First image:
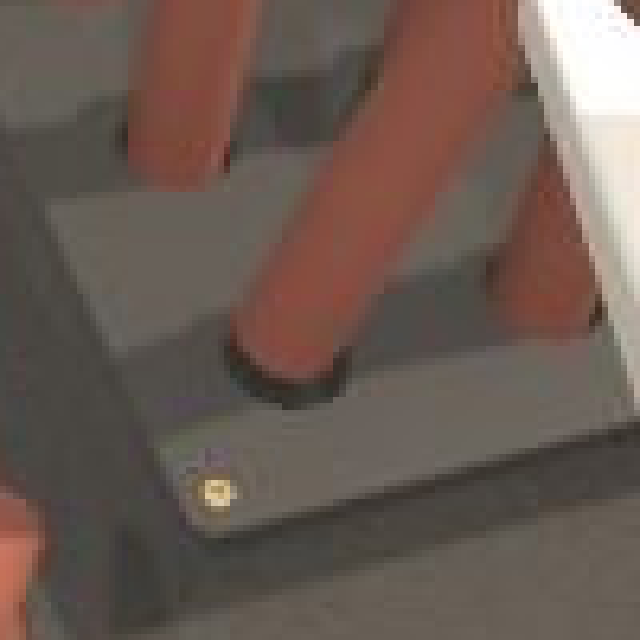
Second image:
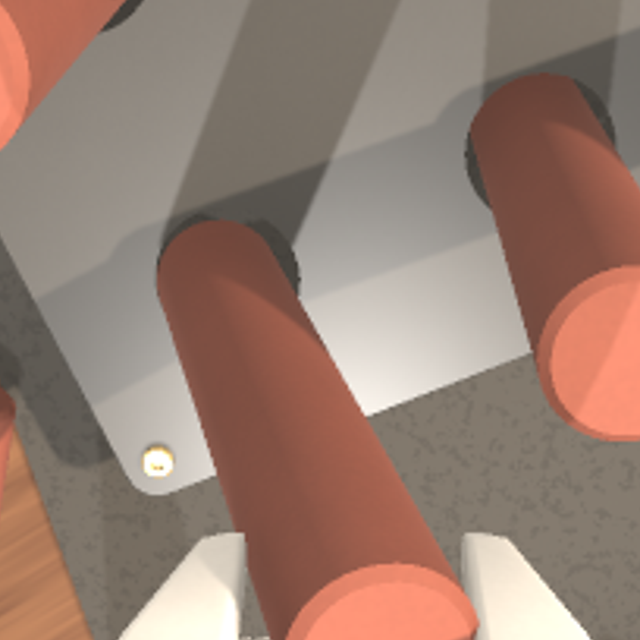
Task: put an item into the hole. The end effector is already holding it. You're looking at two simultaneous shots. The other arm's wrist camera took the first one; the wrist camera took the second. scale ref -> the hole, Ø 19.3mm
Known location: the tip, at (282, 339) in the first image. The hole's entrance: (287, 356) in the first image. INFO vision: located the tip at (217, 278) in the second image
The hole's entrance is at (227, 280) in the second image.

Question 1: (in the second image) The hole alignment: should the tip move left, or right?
right
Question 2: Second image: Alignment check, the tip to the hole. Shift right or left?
right
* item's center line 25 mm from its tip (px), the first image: (348, 235)
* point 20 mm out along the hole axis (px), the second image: (216, 332)
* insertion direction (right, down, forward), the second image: [0.00, -0.48, 0.88]
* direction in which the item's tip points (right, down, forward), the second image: [-0.21, -0.47, 0.86]
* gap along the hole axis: 2.5 mm
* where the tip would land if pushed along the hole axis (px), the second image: (218, 272)
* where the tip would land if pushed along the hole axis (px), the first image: (279, 349)
